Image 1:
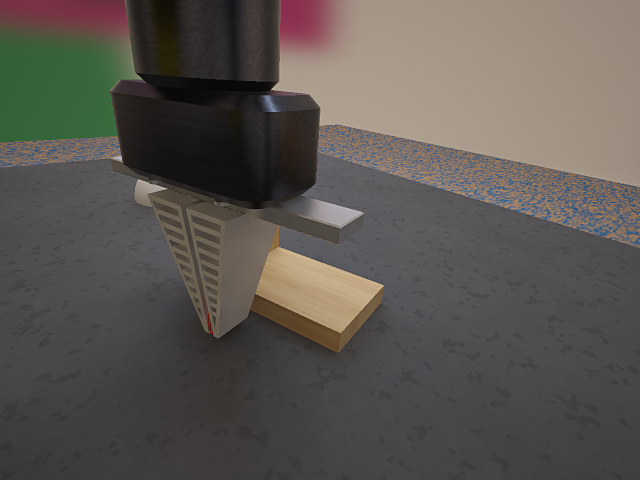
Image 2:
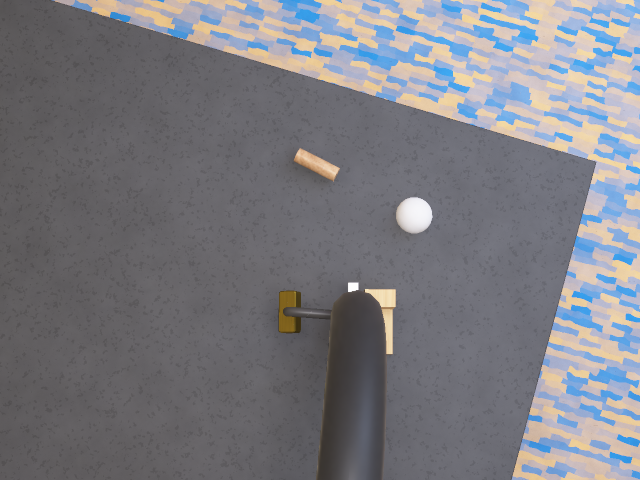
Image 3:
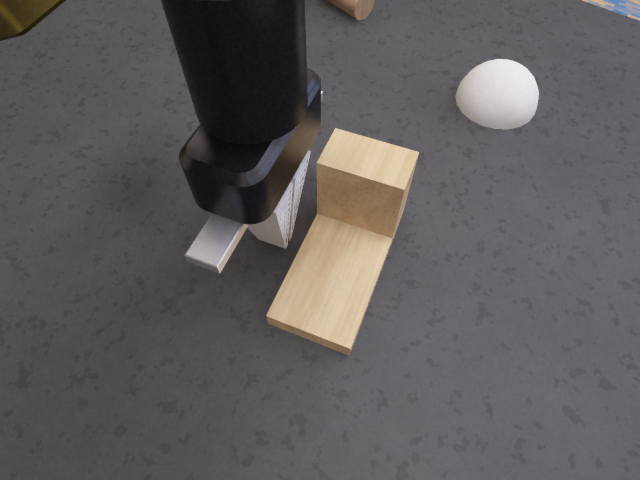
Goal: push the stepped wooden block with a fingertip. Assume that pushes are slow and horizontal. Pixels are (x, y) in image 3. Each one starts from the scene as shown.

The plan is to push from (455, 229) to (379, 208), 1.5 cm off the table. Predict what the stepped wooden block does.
It slides, and turns counterclockwise by about 10° (seen from above).

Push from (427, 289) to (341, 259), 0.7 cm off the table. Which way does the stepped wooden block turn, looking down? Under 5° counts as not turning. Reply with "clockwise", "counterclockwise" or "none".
clockwise

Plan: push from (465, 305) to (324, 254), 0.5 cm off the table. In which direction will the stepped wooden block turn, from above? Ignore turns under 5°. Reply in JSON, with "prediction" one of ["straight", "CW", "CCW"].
{"prediction": "CW"}

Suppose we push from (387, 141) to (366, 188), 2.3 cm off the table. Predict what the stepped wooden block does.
It slides along with almost no turn.

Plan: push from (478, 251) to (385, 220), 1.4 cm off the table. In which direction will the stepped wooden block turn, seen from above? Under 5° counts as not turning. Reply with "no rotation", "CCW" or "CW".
CCW

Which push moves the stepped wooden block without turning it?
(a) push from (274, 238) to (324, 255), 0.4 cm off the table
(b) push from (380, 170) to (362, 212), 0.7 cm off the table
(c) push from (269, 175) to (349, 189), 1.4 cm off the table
(b)
